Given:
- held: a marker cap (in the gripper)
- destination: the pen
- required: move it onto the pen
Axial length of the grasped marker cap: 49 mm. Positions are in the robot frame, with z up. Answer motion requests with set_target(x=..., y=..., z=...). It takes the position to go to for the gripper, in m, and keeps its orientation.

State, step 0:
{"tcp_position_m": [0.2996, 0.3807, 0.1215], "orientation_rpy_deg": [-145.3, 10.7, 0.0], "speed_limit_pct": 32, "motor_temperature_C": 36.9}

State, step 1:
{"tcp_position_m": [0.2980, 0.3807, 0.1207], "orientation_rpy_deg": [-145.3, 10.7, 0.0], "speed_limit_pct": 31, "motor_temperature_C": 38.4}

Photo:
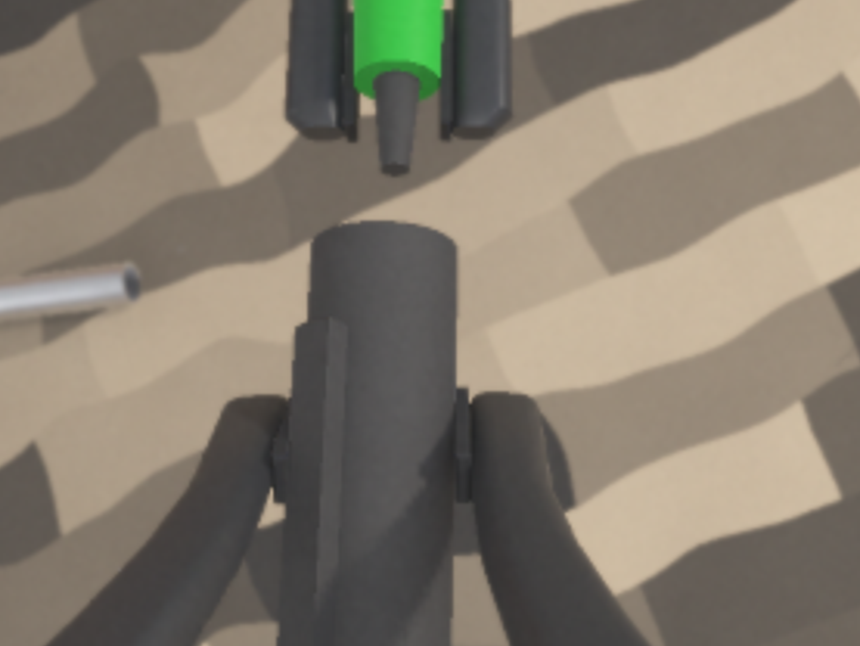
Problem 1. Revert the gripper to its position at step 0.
set_target(x=0.2996, y=0.3807, z=0.1215)
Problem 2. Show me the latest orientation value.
[-145.3, 10.7, 0.0]
